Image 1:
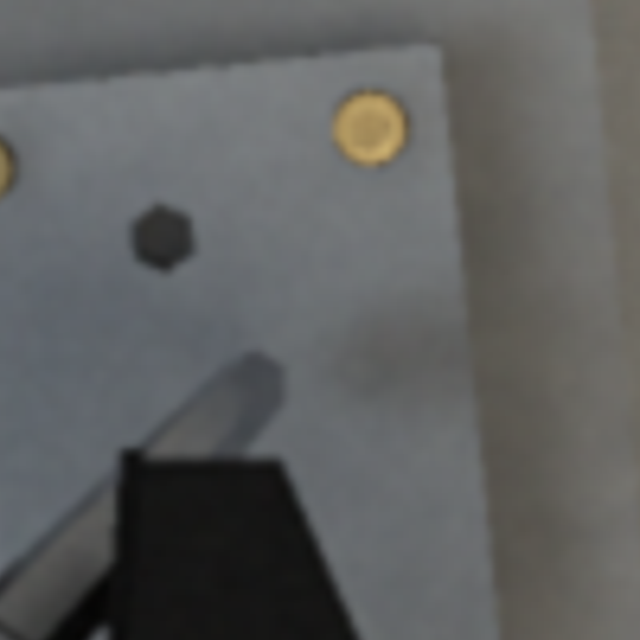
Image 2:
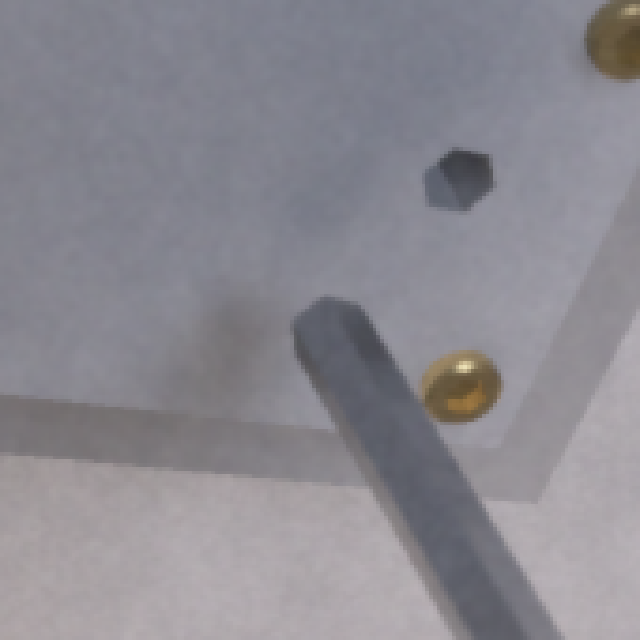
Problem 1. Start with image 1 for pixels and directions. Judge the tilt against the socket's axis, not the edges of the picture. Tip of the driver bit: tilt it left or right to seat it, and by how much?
Left by 6°
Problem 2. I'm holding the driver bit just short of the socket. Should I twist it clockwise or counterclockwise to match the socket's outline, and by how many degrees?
Counterclockwise, 7 degrees.
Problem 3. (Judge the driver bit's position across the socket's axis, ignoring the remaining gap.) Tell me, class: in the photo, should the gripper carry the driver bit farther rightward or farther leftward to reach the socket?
It should carry it farther leftward.
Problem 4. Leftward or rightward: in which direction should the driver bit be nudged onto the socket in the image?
Leftward
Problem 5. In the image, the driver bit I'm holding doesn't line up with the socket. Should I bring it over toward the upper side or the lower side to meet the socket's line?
upper
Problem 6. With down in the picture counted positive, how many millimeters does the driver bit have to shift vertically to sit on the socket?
-9.0 mm
